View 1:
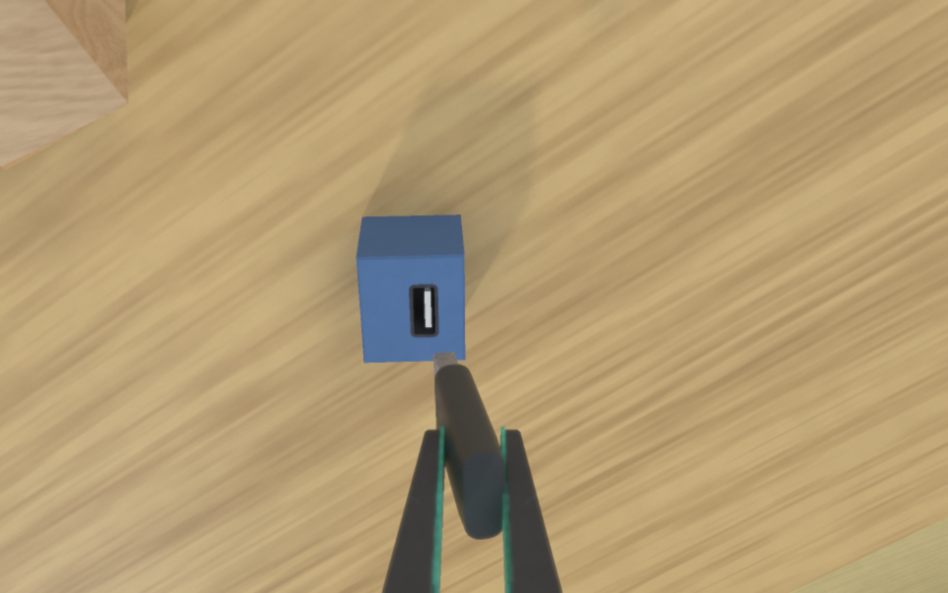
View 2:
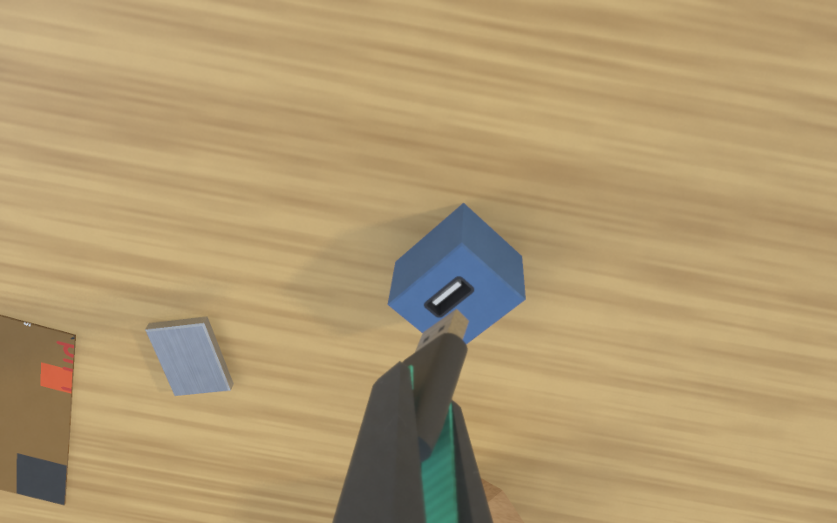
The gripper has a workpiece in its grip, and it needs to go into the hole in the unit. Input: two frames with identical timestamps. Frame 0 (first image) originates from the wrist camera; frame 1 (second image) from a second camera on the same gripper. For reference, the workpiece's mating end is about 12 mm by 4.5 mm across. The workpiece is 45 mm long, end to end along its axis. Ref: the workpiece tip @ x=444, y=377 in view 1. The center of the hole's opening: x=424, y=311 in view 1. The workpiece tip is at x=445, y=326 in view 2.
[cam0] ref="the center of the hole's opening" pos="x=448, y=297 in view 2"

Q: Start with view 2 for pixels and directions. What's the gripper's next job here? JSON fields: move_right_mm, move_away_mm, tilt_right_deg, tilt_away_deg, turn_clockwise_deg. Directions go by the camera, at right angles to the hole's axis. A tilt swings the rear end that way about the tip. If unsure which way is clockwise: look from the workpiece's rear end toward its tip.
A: {"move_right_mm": 0.3, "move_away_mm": 6.0, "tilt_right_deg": 10, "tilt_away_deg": 0, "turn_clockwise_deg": 0}

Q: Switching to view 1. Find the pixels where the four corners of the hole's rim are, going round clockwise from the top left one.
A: x=412, y=287, x=434, y=287, x=435, y=334, x=414, y=334

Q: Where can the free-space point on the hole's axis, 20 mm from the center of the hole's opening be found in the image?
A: x=424, y=357

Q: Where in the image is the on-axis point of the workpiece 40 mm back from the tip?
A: x=479, y=481

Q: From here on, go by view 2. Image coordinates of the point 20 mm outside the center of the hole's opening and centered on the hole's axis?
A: x=445, y=342

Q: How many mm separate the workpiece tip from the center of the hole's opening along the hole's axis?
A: 21 mm

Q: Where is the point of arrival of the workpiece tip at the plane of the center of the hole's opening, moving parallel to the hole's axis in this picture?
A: x=449, y=278

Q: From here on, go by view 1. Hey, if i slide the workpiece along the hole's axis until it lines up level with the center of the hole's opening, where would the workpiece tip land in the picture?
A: x=442, y=326

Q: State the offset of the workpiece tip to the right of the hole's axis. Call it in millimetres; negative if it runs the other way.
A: +4

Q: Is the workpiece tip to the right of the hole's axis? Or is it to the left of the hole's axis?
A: Right
